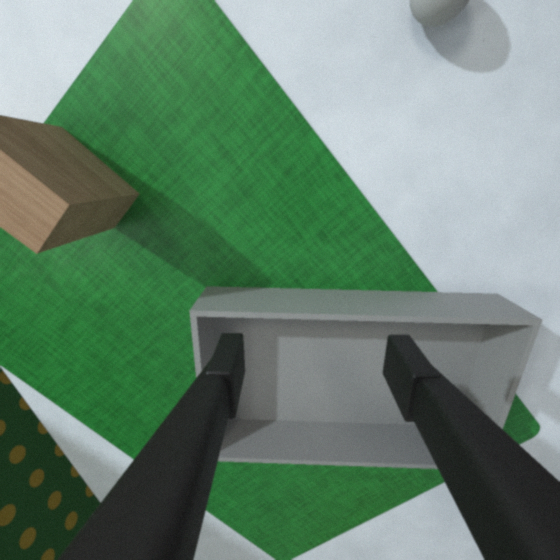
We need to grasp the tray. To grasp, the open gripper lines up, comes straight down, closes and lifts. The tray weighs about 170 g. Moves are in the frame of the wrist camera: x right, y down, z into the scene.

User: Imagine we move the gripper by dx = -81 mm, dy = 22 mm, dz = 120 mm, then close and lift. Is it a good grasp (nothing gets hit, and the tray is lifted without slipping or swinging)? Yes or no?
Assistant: Yes

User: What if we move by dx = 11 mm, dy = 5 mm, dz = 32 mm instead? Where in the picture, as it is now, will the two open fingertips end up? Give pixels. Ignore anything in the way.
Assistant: (275, 347) and (383, 348)

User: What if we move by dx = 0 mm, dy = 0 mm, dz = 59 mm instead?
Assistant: (257, 327) and (347, 328)

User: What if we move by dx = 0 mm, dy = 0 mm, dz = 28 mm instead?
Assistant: (251, 338) and (362, 339)

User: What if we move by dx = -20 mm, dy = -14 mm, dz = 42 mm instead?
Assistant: (215, 305) and (315, 305)
